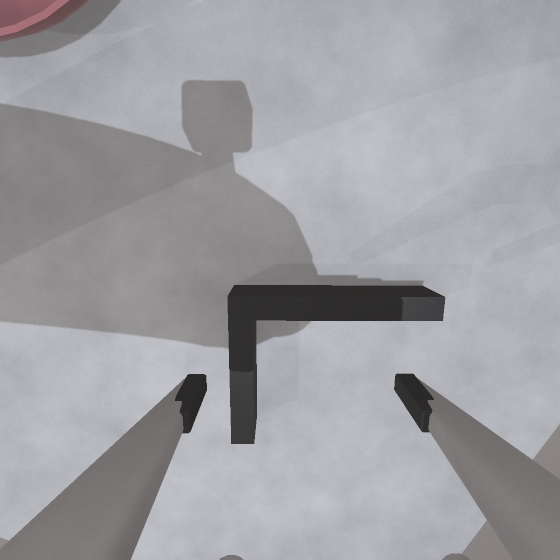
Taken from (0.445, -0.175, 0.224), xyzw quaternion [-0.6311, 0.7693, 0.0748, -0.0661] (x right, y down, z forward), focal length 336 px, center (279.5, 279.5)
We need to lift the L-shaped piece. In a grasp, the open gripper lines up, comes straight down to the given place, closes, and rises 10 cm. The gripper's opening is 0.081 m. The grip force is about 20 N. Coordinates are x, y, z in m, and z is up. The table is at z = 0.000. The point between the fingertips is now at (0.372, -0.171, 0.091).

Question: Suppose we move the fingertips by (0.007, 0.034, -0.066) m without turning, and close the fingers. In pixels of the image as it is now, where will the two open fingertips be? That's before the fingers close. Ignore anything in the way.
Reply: (173, 330) and (303, 330)

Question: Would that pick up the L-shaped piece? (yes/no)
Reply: yes
